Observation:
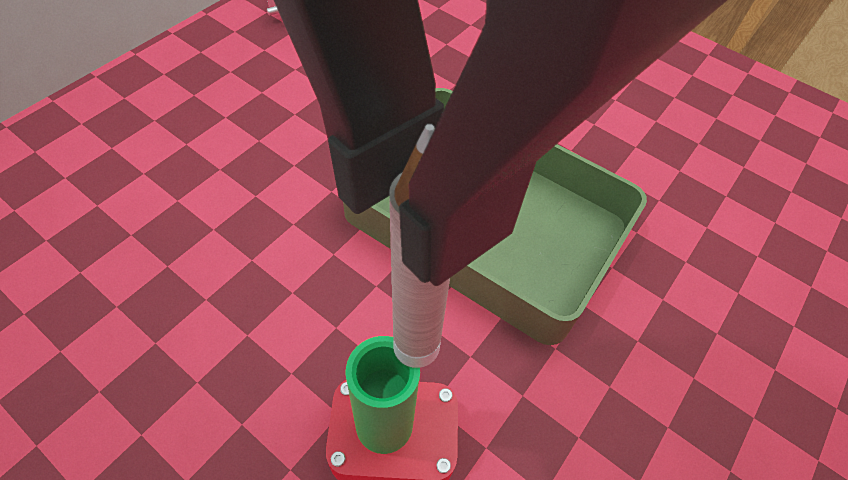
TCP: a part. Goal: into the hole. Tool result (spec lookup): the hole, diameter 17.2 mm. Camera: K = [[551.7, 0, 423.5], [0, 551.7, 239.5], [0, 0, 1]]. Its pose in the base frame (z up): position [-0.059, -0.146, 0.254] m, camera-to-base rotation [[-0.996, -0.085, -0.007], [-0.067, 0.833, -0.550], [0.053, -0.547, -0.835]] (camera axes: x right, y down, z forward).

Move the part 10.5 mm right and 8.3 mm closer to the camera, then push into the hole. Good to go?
No. That move goes the wrong way. Shift the part 10.5 mm left and 8.3 mm closer to the camera. Then guide it straight in.

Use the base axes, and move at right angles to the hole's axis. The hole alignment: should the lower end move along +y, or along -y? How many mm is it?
+y, 8.8 mm

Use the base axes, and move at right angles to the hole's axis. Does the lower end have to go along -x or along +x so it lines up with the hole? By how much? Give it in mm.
+x, 10.0 mm

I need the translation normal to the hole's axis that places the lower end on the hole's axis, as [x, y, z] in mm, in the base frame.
[10.0, 8.8, 0.0]

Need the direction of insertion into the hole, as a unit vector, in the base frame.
[0.00, 0.00, -1.00]

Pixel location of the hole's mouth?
(383, 370)

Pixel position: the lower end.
(416, 346)

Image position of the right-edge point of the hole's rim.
(409, 371)

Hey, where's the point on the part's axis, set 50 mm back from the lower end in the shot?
(421, 267)

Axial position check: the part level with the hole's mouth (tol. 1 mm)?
yes

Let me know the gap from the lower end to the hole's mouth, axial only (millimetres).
0.3 mm

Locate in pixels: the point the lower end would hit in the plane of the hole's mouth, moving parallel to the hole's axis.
(416, 347)

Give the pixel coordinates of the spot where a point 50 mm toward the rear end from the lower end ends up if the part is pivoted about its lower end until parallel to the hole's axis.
(424, 269)

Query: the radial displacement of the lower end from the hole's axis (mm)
13.3 mm
